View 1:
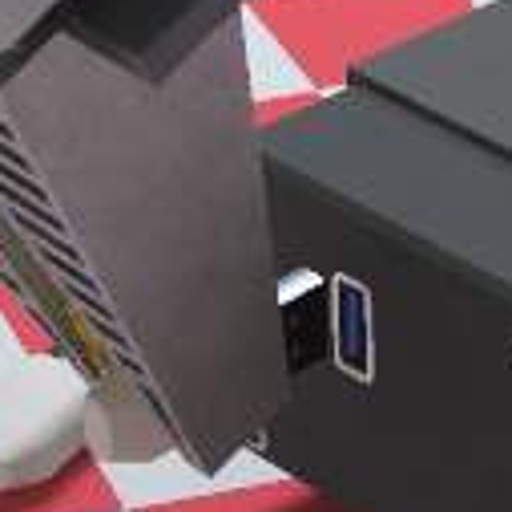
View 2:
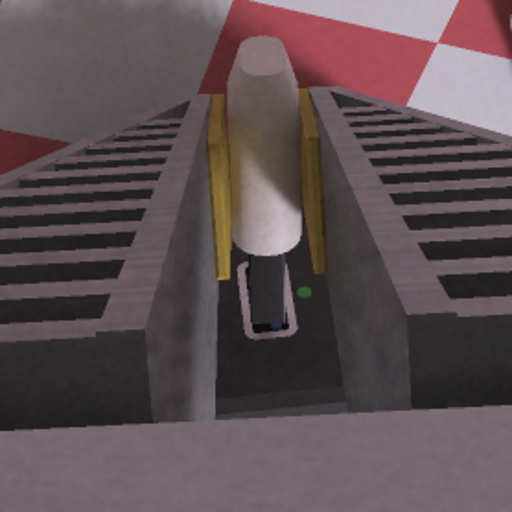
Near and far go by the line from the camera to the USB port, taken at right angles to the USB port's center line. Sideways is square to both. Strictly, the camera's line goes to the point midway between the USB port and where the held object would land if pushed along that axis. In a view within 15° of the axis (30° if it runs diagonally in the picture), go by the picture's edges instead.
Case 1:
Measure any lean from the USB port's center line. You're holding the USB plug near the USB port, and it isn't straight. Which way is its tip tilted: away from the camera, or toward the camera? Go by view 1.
toward
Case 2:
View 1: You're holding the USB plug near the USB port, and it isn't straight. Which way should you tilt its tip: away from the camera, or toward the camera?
away
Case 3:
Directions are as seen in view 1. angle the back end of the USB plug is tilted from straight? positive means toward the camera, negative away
-6°
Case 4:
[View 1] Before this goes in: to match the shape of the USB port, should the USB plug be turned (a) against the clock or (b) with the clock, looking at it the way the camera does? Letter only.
a
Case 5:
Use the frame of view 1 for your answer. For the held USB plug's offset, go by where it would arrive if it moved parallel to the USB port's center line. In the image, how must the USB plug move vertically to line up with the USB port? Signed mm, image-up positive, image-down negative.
-4 mm
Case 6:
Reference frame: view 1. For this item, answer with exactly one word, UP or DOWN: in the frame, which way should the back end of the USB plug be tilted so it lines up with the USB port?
UP
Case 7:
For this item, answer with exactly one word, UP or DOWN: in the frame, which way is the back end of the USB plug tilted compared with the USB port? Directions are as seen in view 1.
DOWN
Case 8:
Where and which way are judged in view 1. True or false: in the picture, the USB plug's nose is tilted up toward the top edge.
True
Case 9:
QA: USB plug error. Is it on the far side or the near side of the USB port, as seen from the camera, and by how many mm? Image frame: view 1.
Near side, 4 mm
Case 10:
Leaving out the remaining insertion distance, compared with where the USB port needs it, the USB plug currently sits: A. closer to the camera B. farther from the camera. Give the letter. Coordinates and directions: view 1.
A
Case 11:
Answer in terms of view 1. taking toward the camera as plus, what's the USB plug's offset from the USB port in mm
+4 mm
